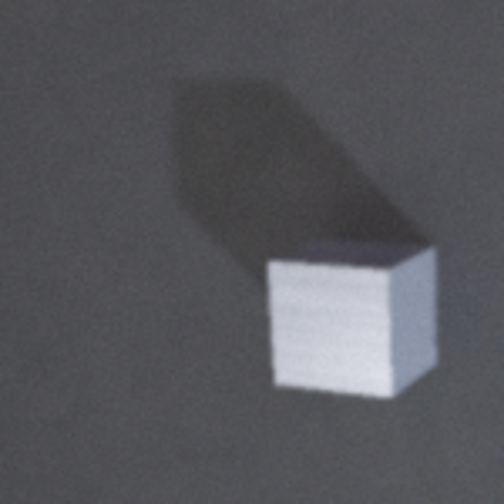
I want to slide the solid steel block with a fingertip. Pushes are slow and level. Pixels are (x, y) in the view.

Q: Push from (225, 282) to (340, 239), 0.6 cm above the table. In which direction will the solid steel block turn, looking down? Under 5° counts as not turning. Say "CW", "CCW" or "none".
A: CW
